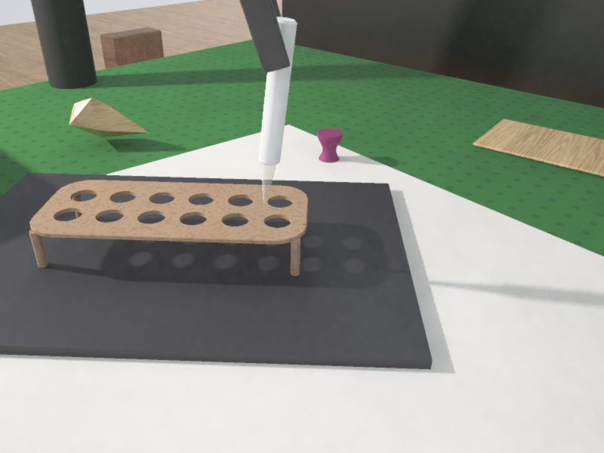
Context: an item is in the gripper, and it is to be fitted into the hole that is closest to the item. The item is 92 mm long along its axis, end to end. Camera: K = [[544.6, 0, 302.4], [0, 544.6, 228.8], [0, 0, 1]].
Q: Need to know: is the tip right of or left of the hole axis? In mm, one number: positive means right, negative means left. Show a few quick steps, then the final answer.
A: Tip at (264, 202), hole at (277, 220)
Gap along the axis ≈ 10.7 mm
Pushed straight in, it lands at (264, 220)
Its miss has a component of 12.7 px left
Scale that way ≈ 1.88 px/mm
Offset = 12.7 / 1.88 = 6.8 mm
Answer: -6.8

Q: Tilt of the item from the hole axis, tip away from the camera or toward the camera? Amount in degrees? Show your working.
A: Tip at (264, 202)
50 mm back along its center line: (274, 110)
If it were straight, that would be at (262, 109)
The difference has a component of 0.0 px away from the camera
At about 0.67 px/mm, that's 0.0 / 0.67 = 0.0 mm
Its top leans asin(0.0 / 50) = 0° that way
Answer: 0°

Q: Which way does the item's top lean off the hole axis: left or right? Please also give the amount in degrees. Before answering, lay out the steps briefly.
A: Tip at (264, 202)
50 mm back along its center line: (274, 110)
If it were straight, that would be at (262, 109)
The difference has a component of 12.0 px right
At about 2.1 px/mm, that's 12.0 / 2.1 = 5.7 mm
Its top leans asin(5.7 / 50) = 7° that way, so its tip points left
Answer: Right, 7°
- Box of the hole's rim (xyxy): [263, 214, 291, 227]
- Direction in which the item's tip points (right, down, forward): [-0.13, 0.86, 0.50]
